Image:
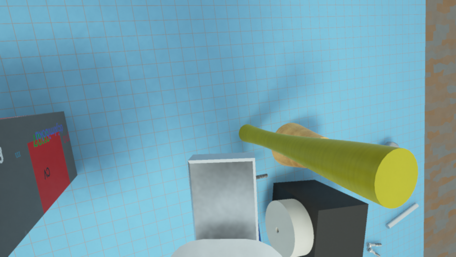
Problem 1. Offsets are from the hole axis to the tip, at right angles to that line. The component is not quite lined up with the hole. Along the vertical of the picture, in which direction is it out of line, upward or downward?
Upward
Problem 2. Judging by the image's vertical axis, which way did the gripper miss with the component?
Up
